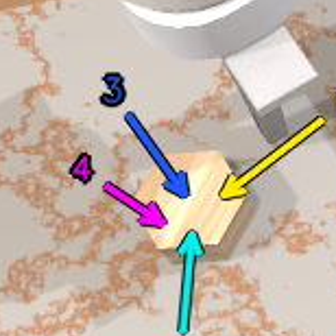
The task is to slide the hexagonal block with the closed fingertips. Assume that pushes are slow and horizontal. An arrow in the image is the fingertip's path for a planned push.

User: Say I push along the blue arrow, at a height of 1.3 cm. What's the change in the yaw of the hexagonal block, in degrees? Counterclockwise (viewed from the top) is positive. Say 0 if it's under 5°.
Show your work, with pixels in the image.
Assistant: The push goes from [129, 116] to [184, 193].
In the image, it goes mostly down.
The center of mass is at [195, 207].
The push's line passes through the center of mass.
Pushing down, through the center of mass, slides it with almost no turn.
Answer: 0
